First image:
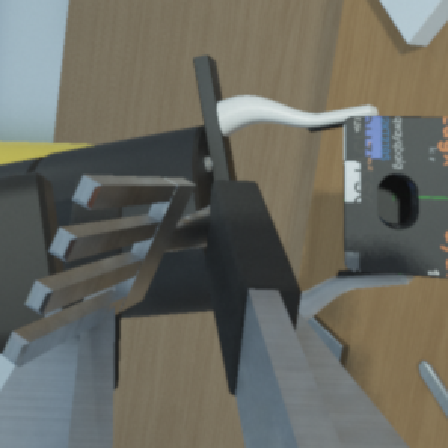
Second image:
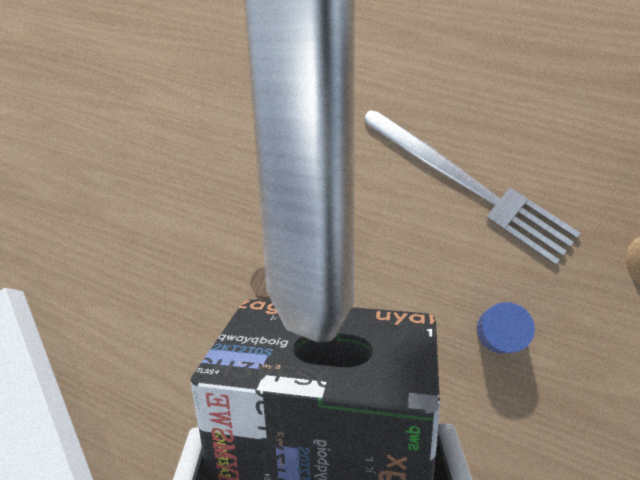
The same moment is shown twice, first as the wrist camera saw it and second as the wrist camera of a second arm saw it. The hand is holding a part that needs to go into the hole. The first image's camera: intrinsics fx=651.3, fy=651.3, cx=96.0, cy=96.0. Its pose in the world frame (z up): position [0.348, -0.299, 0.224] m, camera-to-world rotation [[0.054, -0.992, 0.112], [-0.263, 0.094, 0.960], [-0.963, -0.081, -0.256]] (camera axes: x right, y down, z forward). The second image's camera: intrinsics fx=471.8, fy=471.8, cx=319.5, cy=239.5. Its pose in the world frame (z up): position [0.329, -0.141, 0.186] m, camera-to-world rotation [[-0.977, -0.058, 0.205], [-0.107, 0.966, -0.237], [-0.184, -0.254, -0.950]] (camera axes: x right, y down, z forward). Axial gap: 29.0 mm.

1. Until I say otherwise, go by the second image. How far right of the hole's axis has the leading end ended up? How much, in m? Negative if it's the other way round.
-0.0029
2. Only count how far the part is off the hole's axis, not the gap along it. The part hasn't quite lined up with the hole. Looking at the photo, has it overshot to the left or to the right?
It has overshot to the left.
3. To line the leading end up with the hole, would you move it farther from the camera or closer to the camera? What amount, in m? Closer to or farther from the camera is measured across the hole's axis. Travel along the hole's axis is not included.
farther, 0.0368 m
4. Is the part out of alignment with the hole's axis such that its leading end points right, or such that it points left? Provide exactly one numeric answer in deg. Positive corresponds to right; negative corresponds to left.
0
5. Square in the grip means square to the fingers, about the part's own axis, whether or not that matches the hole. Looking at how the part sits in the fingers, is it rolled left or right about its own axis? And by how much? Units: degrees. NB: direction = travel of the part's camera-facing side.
left, 24°
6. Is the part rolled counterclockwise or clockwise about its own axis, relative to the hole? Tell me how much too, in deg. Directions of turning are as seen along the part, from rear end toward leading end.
clockwise, 24°
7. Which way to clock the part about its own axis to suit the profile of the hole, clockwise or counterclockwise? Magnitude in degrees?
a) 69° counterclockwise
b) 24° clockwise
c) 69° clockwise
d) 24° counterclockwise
d
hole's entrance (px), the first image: x=397, y=201
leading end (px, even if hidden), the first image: x=249, y=214
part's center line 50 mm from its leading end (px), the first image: x=209, y=225
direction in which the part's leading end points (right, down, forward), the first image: [0.37, 0.12, 0.92]
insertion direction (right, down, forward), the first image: [0.38, 0.12, 0.92]
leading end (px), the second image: x=310, y=329
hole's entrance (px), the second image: x=332, y=348
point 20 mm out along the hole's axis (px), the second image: x=330, y=255
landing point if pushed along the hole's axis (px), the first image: x=264, y=210
